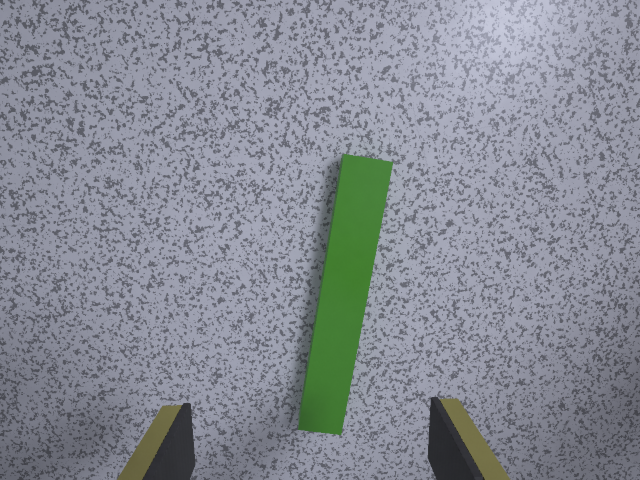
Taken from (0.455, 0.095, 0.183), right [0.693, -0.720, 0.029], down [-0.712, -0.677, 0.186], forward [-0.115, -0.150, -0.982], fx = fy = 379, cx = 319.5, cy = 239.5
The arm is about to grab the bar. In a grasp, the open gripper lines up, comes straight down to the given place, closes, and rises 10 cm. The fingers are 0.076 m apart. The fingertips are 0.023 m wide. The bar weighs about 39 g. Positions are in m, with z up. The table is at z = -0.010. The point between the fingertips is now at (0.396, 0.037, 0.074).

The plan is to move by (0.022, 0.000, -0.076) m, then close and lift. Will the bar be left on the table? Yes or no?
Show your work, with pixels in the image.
Open fingertips: (266, 302) and (413, 299)
Their height above the table: 0.008 m
Way in: clear.
The fingers overlap it by 0.005 m from their tips.
Width at the pads: 0.026 m
Once gripped, the pads press on it head-on.
Weight: about 39 g
Center of mass: (341, 300), 0.001 m horizontally from the middle of where it's gripped
The pads can hold that.
Answer: No
